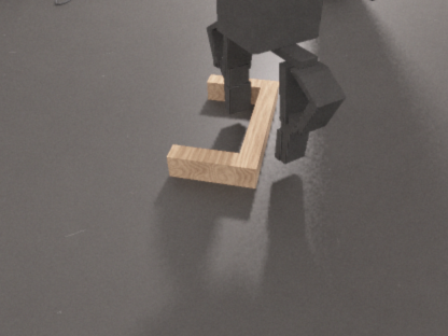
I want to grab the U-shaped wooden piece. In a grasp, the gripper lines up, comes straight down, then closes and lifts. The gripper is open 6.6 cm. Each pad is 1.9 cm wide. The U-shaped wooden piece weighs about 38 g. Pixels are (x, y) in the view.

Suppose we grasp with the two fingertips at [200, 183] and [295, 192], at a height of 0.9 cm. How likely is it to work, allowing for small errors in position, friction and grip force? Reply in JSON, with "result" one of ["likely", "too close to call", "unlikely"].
{"result": "unlikely"}
